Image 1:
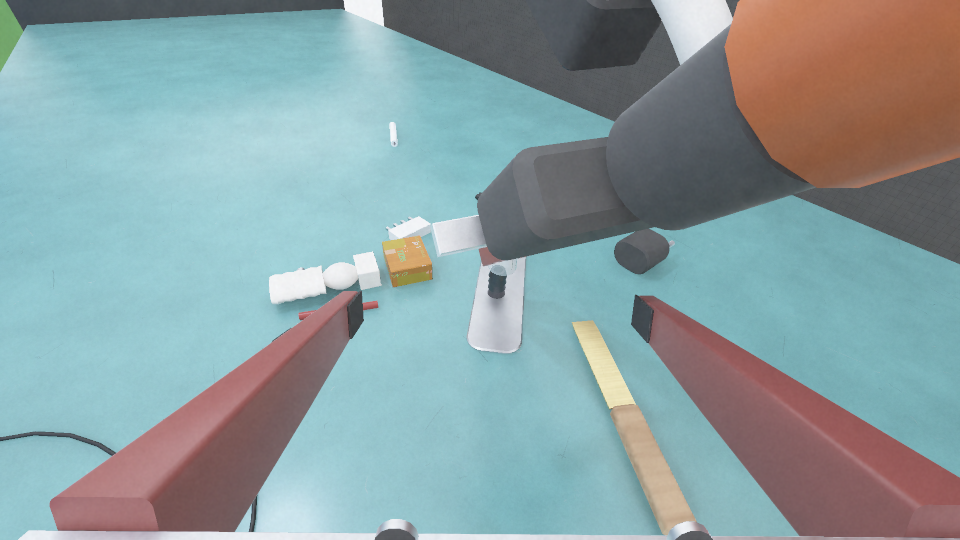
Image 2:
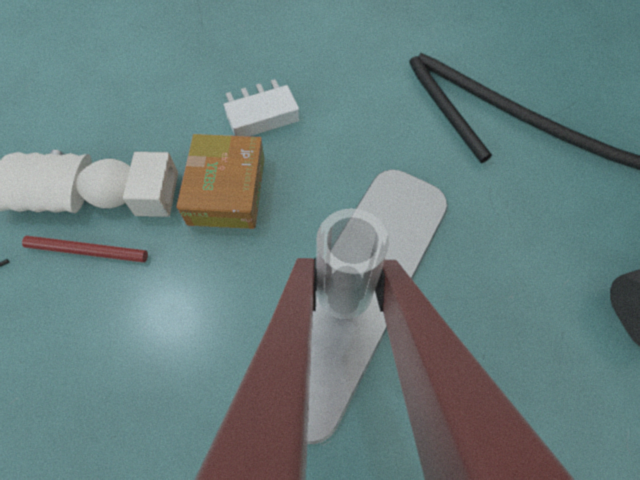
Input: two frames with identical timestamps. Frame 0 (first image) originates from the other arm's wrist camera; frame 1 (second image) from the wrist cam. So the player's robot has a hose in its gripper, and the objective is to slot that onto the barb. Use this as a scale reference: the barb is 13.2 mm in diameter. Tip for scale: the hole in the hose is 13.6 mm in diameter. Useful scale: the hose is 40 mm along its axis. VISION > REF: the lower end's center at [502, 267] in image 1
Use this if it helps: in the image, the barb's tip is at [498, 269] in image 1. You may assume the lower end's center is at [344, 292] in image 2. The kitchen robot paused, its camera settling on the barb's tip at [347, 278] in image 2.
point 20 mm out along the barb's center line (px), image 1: [500, 246]
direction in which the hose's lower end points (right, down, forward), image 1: [-0.04, 0.77, 0.64]
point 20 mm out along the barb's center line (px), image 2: [350, 256]
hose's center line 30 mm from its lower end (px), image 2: [350, 255]
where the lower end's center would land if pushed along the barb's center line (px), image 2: [343, 300]
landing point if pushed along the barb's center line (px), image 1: [501, 277]

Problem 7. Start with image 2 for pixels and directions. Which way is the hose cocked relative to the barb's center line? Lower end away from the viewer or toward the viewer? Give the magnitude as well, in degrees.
0 degrees

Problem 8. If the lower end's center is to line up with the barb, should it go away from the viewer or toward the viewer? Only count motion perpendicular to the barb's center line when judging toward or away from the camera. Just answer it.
away
